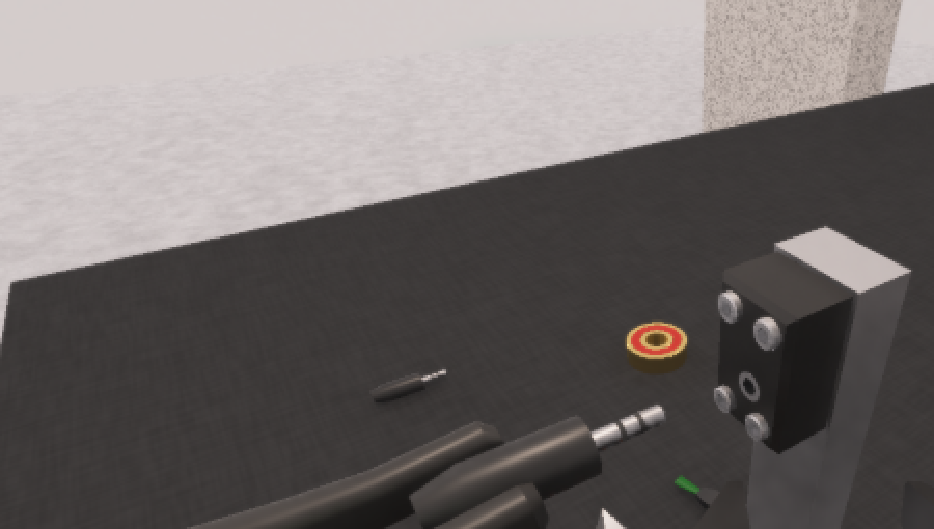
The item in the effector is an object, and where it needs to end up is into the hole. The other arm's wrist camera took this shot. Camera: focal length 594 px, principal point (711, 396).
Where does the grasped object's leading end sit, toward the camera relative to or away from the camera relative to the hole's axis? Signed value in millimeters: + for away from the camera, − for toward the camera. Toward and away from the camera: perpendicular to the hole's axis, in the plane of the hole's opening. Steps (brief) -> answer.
Leading end at (662, 413), hole at (749, 386)
Gap along the axis ≈ 28.3 mm
Pushed straight in, it lands at (785, 356)
Its miss has a component of 45.6 px toward the camera
Scale that way ≈ 2.71 px/mm
Offset = 45.6 / 2.71 = 16.8 mm
Answer: -16.8
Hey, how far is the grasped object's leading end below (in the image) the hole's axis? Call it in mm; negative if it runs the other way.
-2.4
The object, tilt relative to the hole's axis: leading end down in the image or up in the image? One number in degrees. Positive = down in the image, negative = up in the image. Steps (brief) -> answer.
Leading end at (662, 413)
30 mm back along its center line: (488, 487)
If it were straight, that would be at (491, 492)
The difference has a component of 5.4 px up in the image
At about 6.77 px/mm, that's 5.4 / 6.77 = 0.8 mm
Its back end leans asin(0.8 / 30) = 2° that way, so its leading end points down in the image
Answer: 2
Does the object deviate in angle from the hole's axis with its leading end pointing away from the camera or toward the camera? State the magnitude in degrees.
2 degrees toward
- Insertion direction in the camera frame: [0.80, -0.37, 0.47]
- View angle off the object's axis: 69 degrees
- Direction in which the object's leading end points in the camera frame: [0.82, -0.35, 0.44]
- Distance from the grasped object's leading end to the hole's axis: 17.0 mm
